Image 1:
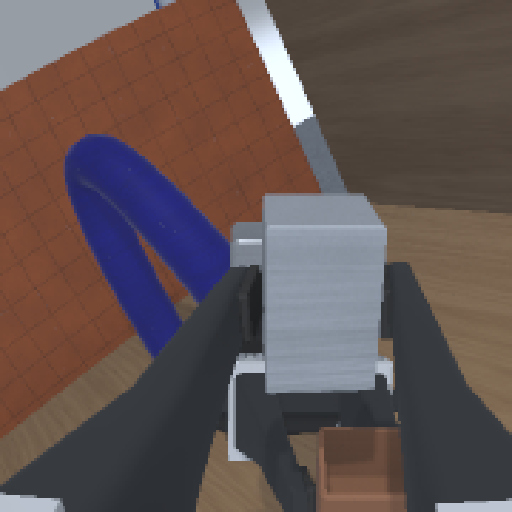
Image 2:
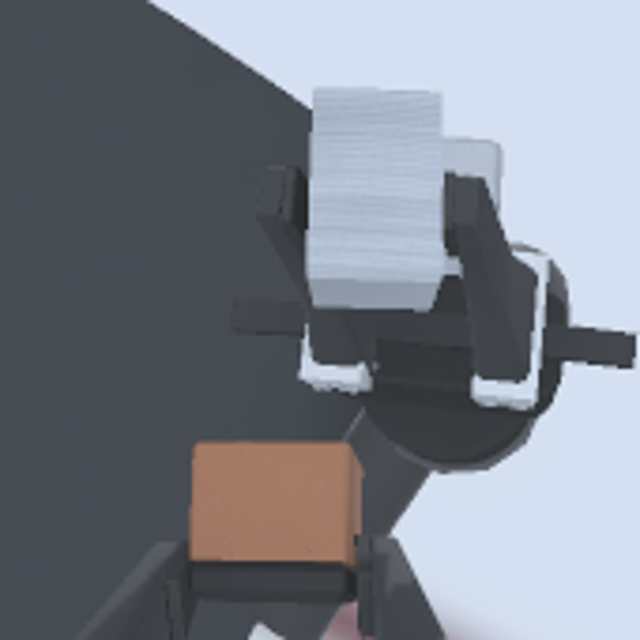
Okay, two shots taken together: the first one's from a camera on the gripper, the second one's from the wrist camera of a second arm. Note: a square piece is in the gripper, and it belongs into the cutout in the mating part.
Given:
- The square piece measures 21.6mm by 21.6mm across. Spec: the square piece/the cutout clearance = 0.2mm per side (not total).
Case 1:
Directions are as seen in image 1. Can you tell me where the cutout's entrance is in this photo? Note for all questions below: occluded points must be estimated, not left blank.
(370, 460)
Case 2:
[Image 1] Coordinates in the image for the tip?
(315, 366)
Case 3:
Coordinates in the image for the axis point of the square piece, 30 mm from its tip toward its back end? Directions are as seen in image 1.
(319, 230)
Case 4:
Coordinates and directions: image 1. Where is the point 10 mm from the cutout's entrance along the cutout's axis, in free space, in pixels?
(374, 429)
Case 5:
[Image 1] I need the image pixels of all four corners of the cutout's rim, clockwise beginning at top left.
(323, 429), (409, 430), (422, 493), (326, 493)
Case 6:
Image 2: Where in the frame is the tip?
(373, 295)
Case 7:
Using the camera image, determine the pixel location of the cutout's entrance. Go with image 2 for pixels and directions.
(282, 456)
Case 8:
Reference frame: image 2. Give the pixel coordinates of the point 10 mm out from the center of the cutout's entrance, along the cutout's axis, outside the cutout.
(284, 397)
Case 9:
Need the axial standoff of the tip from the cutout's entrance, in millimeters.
28 mm
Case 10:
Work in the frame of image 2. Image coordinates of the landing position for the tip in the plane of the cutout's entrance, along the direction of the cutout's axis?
(371, 457)
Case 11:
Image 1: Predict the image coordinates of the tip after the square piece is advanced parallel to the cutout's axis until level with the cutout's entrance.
(310, 461)
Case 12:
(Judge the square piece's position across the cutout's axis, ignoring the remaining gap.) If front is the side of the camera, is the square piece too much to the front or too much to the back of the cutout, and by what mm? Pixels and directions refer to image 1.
Too much to the front, 2 mm.
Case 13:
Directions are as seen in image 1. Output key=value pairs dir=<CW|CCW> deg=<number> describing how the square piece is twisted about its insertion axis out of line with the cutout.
dir=CCW deg=4.9
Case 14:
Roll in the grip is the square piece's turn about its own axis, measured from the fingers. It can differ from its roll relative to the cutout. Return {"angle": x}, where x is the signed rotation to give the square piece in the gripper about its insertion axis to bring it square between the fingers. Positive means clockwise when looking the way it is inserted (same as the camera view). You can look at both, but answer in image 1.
{"angle": 9.6}
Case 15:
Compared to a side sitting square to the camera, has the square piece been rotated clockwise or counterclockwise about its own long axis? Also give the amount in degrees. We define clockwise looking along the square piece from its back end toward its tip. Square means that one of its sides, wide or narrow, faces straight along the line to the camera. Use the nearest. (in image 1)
counterclockwise, 7.0 degrees
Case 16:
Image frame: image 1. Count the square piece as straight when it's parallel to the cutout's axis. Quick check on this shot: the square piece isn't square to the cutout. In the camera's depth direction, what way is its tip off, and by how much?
Toward the camera, 6.8°
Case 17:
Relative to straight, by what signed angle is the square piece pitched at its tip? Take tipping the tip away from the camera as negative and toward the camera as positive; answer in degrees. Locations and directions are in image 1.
+6.8°
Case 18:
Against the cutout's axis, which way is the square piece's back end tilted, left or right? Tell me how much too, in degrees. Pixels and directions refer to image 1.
left, 1.9 degrees
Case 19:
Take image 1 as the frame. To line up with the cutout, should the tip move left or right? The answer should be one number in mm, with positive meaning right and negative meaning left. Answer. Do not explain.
14
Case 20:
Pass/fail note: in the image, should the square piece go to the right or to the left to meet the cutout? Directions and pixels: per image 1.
To the right
